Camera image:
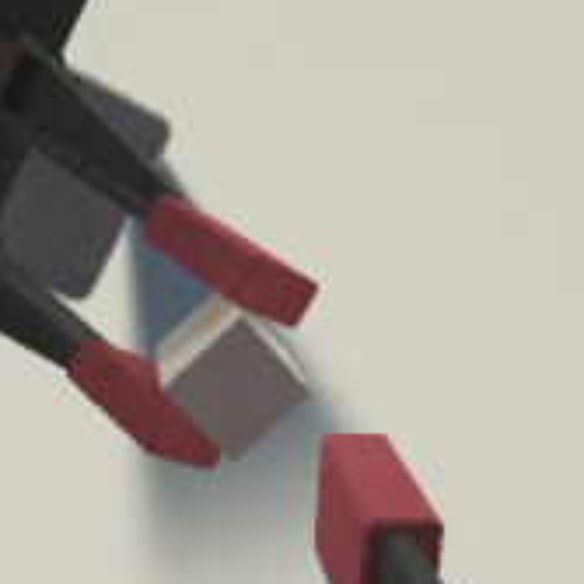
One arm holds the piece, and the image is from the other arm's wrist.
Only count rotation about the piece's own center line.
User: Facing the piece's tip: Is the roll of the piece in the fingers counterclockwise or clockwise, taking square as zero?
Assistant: Clockwise
